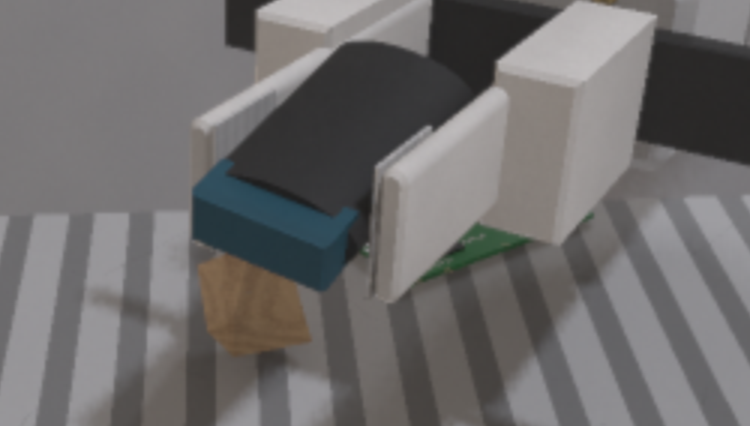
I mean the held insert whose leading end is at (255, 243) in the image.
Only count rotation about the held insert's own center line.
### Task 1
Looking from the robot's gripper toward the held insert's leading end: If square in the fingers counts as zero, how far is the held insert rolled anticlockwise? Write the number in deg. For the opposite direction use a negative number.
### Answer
8
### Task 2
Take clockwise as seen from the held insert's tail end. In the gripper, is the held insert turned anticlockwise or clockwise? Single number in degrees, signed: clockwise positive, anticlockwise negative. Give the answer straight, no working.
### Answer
-8
